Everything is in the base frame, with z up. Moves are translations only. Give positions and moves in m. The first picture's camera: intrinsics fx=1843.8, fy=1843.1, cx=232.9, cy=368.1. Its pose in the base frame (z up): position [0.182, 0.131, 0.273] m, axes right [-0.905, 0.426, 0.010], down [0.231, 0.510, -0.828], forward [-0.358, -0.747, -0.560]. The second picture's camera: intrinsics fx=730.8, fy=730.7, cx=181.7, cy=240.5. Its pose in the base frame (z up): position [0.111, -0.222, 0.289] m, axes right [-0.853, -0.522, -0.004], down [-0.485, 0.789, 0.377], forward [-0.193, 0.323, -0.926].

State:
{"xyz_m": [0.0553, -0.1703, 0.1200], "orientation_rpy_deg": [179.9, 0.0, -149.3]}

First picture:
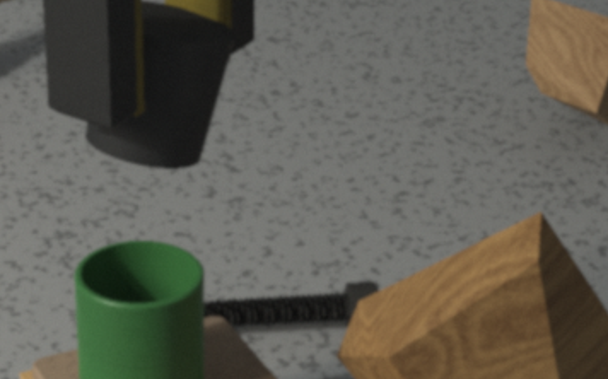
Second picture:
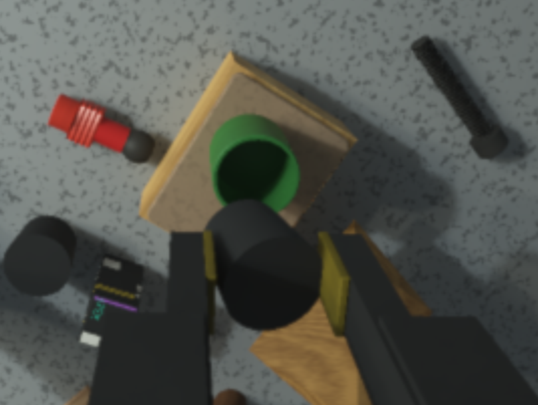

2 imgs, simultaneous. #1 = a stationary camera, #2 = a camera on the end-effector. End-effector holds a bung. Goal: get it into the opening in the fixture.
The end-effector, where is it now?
[0.0553, -0.1703, 0.1200]

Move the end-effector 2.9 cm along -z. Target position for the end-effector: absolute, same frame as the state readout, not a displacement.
[0.0553, -0.1703, 0.0910]
